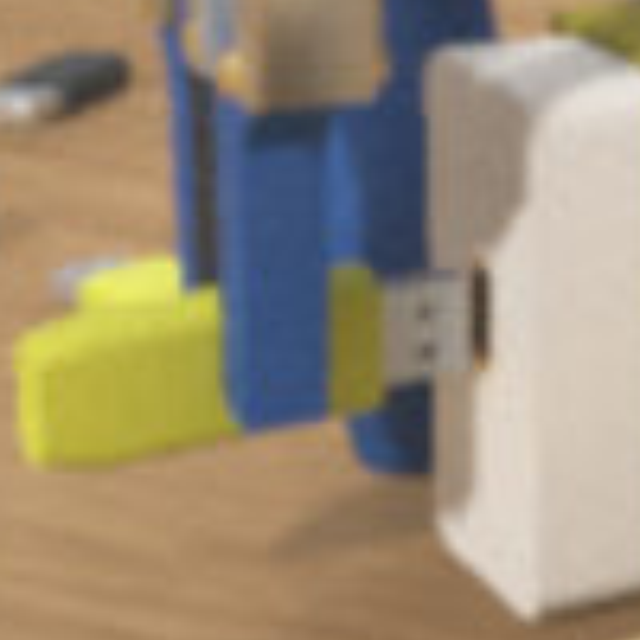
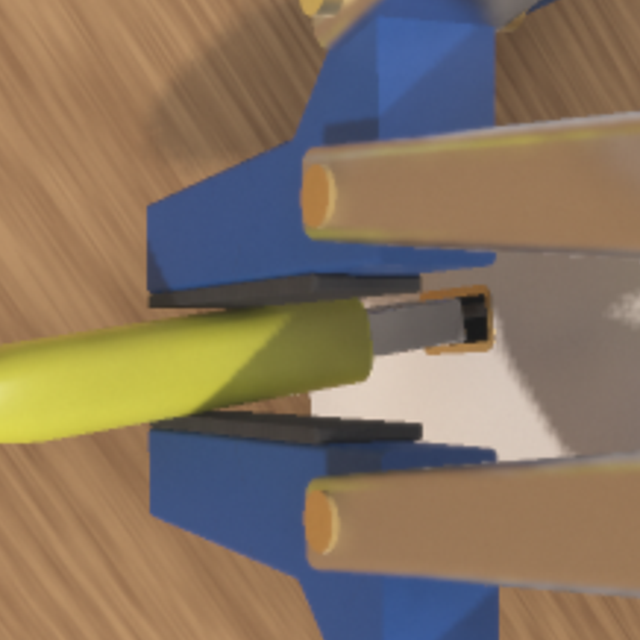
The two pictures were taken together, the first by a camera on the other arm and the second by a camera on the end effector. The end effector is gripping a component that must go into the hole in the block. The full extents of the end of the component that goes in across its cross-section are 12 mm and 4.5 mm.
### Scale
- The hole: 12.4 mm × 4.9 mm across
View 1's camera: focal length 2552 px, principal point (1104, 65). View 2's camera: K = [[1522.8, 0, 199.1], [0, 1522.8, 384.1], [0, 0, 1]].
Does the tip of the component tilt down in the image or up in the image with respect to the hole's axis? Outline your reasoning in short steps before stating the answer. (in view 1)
Tip at (461, 317)
50 mm back along its center line: (46, 399)
If it were straight, that would be at (35, 388)
The difference has a component of 12.4 px down in the image
At about 8.97 px/mm, that's 12.4 / 8.97 = 1.4 mm
Its rear end leans asin(1.4 / 50) = 2° that way, so its tip points up in the image
Answer: Up

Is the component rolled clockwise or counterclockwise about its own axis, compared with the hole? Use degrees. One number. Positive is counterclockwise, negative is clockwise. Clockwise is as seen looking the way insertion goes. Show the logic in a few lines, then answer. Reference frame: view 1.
Across its tip, its midline runs from (461, 271) to (462, 362)
Matched to the hole, that would run from (460, 271) to (462, 363)
So it's rolled about 1° clockwise
Answer: -1

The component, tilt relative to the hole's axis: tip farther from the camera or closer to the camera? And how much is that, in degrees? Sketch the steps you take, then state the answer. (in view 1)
If it were straight, the component would be seen about 70° from end-on
It's seen about 65° from end-on
Its rear end leans 70 - 65 = 5° closer to the camera, so its tip points farther from the camera
Answer: 5 degrees farther
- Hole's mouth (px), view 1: (482, 314)
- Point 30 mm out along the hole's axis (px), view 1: (238, 355)
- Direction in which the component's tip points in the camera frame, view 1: [0.76, -0.12, 0.63]
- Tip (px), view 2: (433, 320)
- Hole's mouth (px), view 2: (455, 320)
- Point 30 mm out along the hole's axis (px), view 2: (191, 340)
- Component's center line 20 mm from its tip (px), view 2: (262, 350)
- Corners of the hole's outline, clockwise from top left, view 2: (423, 301), (485, 293), (489, 341), (426, 346)
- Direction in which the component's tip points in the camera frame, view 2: [0.91, -0.16, 0.37]
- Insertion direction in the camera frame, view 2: [0.92, -0.08, 0.37]
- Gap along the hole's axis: 2.6 mm
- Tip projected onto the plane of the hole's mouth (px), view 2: (455, 319)
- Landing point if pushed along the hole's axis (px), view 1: (481, 313)
